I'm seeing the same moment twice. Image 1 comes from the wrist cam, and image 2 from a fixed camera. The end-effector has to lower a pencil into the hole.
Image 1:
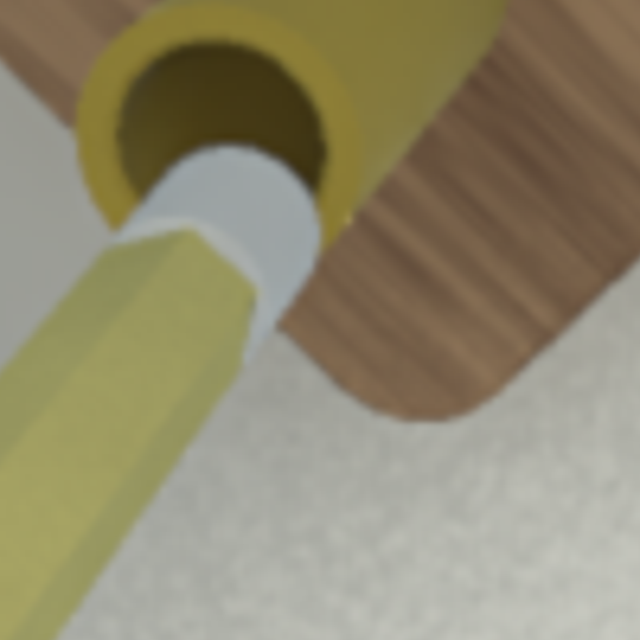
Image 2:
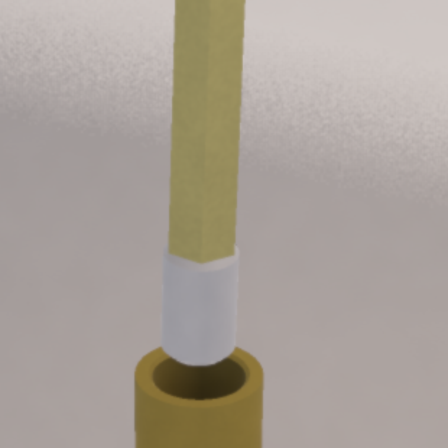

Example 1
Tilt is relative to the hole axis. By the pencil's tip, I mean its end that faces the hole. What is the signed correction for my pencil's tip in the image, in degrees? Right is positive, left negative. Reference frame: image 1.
2°
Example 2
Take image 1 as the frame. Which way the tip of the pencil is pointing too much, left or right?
It points too much to the left.
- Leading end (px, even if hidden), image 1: [239, 224]
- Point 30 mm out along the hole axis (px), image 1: [53, 316]
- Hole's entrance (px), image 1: [218, 147]
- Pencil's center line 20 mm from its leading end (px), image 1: [147, 343]
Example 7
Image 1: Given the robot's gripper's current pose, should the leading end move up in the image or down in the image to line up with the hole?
Up
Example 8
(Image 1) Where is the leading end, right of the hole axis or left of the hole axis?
Right
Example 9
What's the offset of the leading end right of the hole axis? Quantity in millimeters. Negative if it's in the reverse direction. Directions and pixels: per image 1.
2
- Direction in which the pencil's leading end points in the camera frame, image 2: [-0.04, 0.83, 0.55]
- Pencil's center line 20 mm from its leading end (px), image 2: [202, 204]
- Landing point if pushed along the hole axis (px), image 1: [264, 196]
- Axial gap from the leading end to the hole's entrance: 5 mm
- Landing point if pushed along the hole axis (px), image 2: [197, 388]
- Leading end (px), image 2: [197, 350]
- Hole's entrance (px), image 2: [199, 373]
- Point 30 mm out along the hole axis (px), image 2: [201, 152]
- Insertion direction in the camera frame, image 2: [-0.02, 0.85, 0.53]
